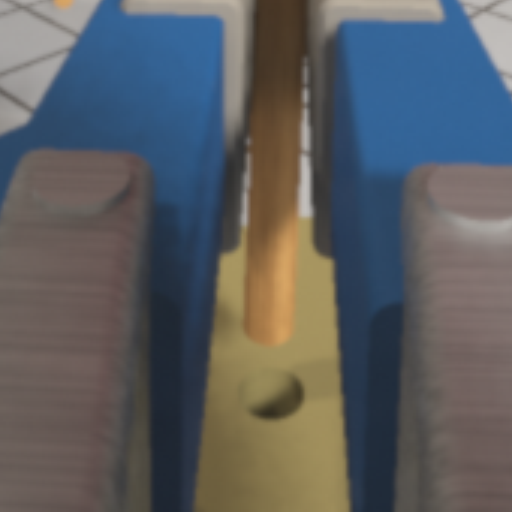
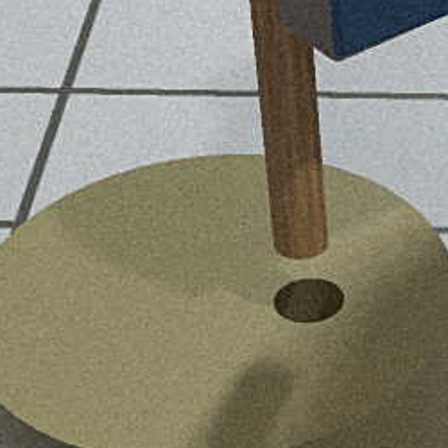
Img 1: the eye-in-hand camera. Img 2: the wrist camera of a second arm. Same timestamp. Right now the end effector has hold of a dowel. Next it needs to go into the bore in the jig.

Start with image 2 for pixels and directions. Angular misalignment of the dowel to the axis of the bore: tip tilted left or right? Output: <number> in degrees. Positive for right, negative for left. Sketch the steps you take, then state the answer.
Tip at (301, 243)
20 mm back along its center line: (285, 68)
If it were straight, that would be at (281, 73)
The difference has a component of 5.1 px right
At about 10.84 px/mm, that's 5.1 / 10.84 = 0.5 mm
Its top leans asin(0.5 / 20) = 1° that way, so its tip points left
Answer: -1
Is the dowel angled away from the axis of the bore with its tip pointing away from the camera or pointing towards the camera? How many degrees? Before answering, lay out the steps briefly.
If it were straight, the dowel would be seen about 53° from end-on
It's seen about 55° from end-on
Its top leans 55 - 53 = 2° away from the camera, so its tip points towards the camera
Answer: Towards, 2 degrees
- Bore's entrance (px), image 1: (271, 392)
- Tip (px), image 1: (268, 326)
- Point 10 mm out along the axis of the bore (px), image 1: (272, 311)
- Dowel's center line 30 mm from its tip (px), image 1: (278, 72)
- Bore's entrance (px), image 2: (308, 300)
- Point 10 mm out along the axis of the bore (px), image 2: (299, 222)
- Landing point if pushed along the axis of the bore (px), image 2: (308, 304)
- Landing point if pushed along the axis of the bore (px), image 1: (267, 389)
